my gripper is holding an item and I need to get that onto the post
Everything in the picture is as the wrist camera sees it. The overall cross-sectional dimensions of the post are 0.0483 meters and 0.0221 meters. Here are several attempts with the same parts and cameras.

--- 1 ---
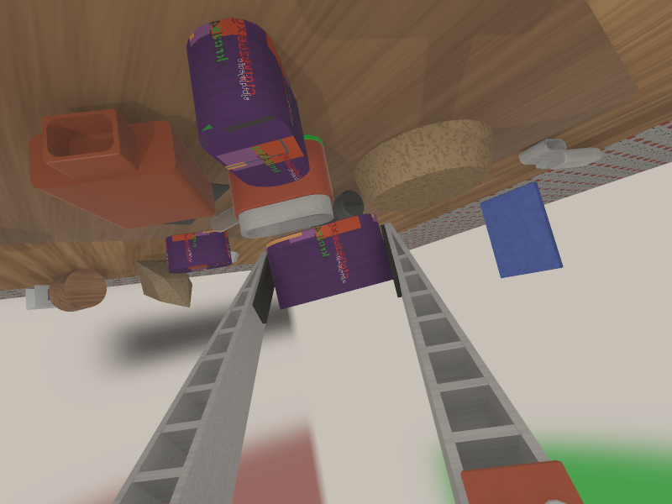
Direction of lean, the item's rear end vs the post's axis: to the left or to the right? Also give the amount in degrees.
right, 4°
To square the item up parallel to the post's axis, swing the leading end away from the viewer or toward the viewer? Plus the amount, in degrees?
away, 1°
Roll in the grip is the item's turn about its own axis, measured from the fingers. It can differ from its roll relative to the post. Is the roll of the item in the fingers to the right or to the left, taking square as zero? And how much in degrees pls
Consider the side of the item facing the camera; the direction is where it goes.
right, 2°
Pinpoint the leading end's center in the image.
(320,231)

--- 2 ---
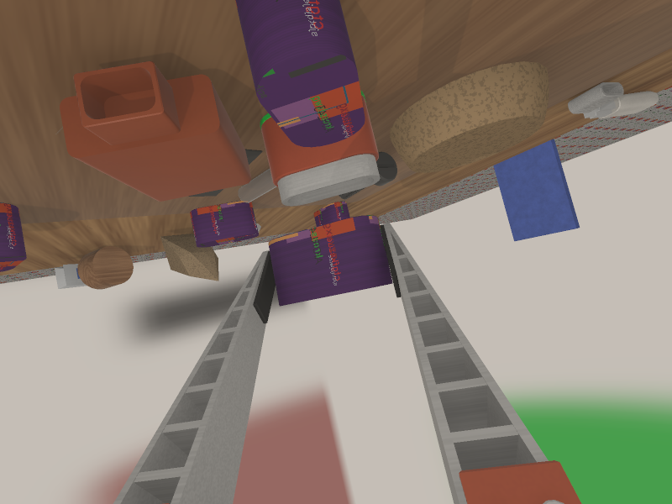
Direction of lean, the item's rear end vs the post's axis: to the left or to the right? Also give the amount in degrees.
left, 2°
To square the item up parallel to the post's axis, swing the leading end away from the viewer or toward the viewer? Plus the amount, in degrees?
toward, 3°
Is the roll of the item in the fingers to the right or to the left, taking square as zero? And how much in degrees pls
left, 9°
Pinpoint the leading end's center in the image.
(322,231)

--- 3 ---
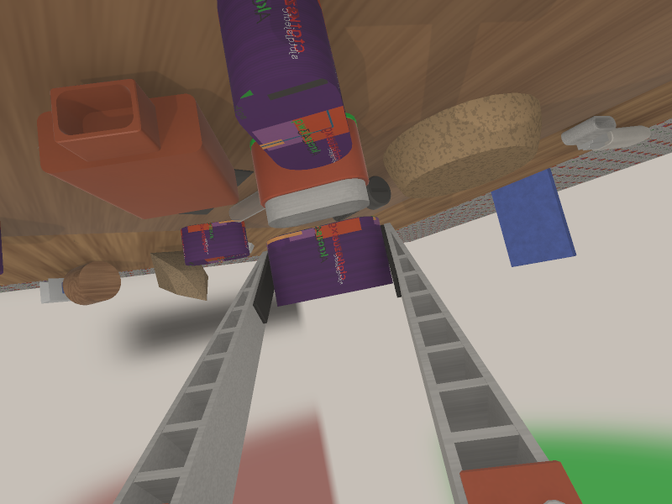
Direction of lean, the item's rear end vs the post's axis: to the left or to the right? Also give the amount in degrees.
0°
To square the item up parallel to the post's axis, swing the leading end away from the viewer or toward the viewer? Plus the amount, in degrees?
0°
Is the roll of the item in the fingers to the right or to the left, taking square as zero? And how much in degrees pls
0°
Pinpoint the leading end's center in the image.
(322,231)

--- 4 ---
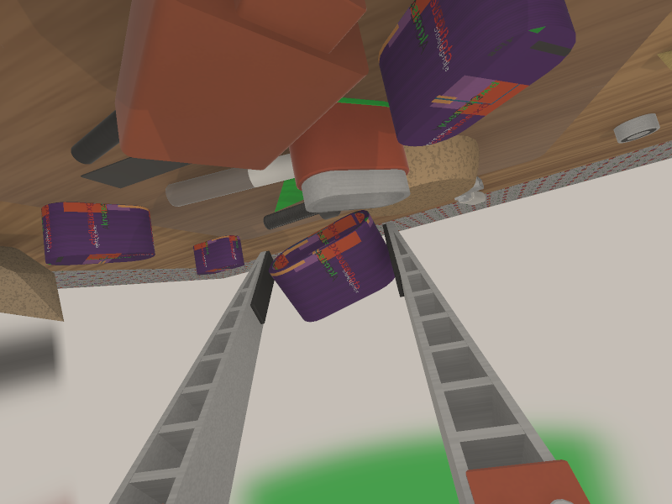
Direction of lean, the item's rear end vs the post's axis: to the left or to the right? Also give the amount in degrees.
right, 18°
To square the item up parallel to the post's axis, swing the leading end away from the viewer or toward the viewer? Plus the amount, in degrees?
away, 29°
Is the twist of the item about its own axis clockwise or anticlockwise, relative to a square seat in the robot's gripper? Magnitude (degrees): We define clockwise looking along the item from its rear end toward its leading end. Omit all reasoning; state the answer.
clockwise, 4°
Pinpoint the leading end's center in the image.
(317,240)

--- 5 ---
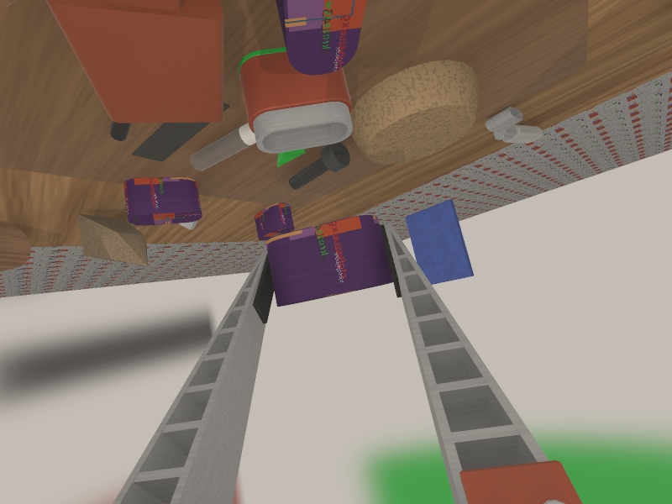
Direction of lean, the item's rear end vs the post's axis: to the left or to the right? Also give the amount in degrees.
0°
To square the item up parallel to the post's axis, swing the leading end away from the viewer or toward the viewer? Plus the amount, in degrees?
0°
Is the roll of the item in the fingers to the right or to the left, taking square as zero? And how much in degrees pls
right, 1°
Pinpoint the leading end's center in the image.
(322,231)

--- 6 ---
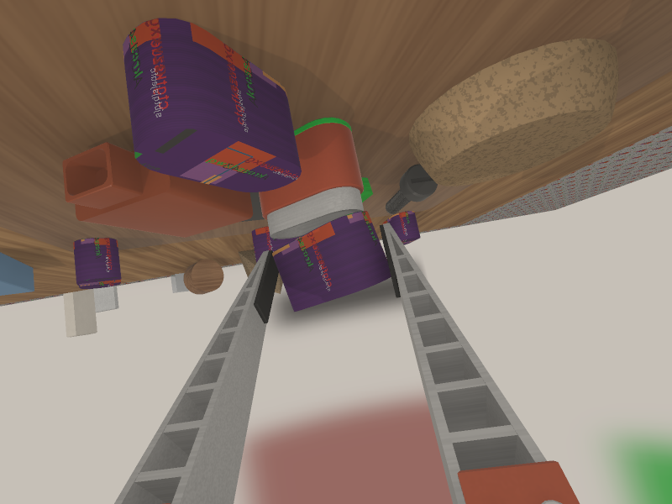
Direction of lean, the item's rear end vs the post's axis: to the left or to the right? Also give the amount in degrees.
right, 10°
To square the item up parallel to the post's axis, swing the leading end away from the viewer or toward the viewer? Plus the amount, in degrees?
away, 4°
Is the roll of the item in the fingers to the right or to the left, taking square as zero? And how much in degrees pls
left, 30°
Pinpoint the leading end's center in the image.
(317,233)

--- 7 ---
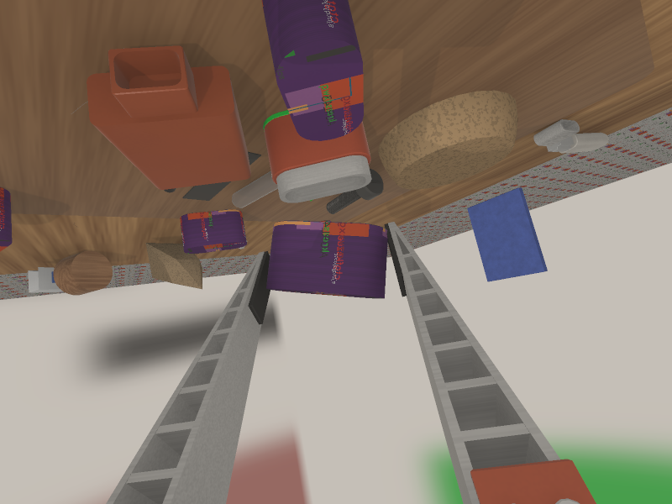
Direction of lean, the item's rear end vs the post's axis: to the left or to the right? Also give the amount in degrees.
left, 16°
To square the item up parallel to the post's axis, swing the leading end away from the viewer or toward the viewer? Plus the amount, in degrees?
toward, 1°
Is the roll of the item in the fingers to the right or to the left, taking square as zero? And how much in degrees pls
right, 2°
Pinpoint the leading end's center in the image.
(330,229)

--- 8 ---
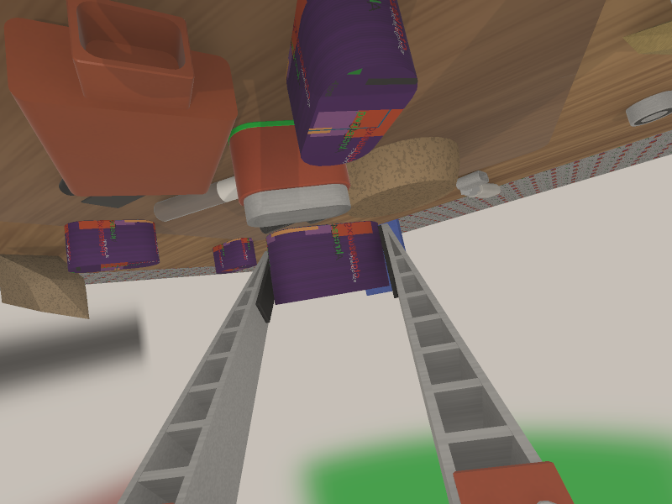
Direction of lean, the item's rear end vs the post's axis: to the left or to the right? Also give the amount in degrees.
left, 2°
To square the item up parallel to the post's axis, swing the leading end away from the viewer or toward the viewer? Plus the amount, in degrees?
0°
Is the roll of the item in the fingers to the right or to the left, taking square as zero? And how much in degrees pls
right, 28°
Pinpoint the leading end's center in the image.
(323,231)
